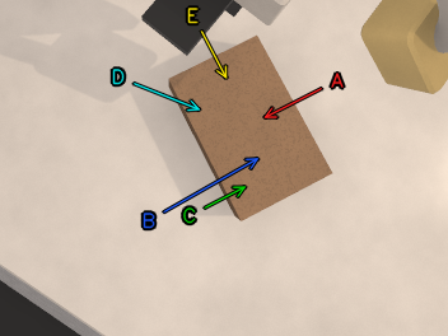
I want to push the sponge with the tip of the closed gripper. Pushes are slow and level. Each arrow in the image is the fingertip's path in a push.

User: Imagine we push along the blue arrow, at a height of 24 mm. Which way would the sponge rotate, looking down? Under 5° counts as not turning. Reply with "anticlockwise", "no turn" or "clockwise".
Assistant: anticlockwise
